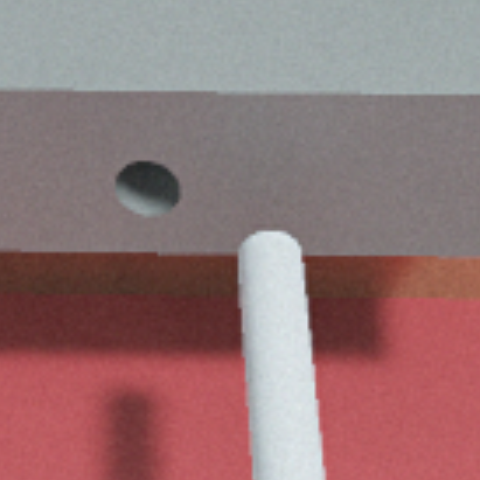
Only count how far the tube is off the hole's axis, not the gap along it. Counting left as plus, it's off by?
-17 mm
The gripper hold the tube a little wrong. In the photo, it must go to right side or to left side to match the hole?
Left side
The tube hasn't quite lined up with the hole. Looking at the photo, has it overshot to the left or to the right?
It has overshot to the right.
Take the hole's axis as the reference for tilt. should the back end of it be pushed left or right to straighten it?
left
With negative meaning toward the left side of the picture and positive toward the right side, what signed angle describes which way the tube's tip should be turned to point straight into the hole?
+5°
